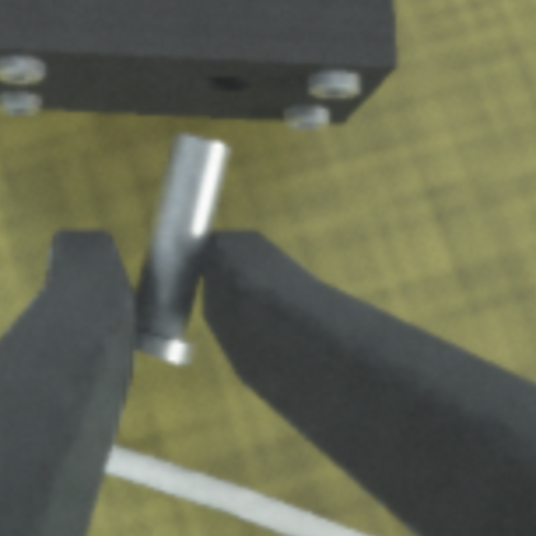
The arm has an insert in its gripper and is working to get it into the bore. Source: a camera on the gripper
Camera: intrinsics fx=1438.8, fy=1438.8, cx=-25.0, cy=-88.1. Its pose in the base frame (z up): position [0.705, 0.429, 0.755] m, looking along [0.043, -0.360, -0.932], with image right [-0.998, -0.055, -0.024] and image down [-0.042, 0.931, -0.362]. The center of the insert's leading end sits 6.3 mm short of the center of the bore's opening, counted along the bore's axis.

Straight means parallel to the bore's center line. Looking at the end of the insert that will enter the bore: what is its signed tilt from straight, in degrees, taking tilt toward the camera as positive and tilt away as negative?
8.0°
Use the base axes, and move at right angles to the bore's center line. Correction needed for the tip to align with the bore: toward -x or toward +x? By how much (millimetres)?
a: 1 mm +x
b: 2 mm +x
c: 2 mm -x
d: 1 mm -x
c
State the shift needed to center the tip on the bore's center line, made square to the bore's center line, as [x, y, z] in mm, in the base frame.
[-2.0, 0.0, 0.9]
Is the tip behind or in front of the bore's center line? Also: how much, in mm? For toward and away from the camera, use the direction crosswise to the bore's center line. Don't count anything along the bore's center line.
behind, 1 mm
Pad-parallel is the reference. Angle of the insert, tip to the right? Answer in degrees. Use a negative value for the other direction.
15.3
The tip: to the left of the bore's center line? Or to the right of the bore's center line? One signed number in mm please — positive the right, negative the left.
-2
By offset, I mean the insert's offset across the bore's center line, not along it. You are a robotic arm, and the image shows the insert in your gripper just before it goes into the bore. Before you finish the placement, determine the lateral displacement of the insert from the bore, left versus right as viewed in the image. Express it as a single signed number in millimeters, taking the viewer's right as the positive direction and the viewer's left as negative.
-2 mm
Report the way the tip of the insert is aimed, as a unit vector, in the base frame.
[-0.22, -0.96, 0.16]
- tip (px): (201, 141)
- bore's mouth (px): (220, 84)
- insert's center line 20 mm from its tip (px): (158, 321)
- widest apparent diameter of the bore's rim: 61 px
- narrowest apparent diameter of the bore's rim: 15 px
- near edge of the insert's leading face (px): (200, 138)
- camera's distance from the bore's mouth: 16.4 cm
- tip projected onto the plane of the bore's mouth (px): (201, 85)
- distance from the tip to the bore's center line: 2 mm
